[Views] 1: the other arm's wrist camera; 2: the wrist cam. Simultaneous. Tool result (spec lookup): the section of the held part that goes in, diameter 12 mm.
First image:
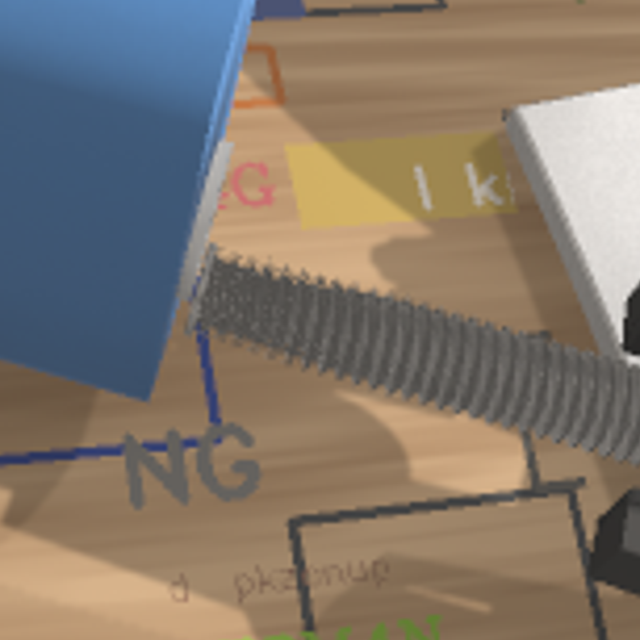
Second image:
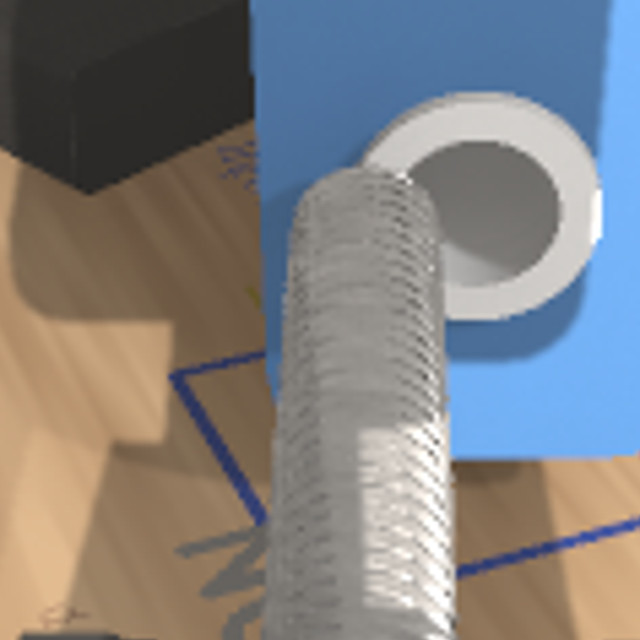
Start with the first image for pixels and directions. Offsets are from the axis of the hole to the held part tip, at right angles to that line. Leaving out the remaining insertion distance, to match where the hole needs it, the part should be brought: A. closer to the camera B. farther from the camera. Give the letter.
B
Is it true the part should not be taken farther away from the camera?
No
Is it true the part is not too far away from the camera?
Yes
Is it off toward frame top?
No
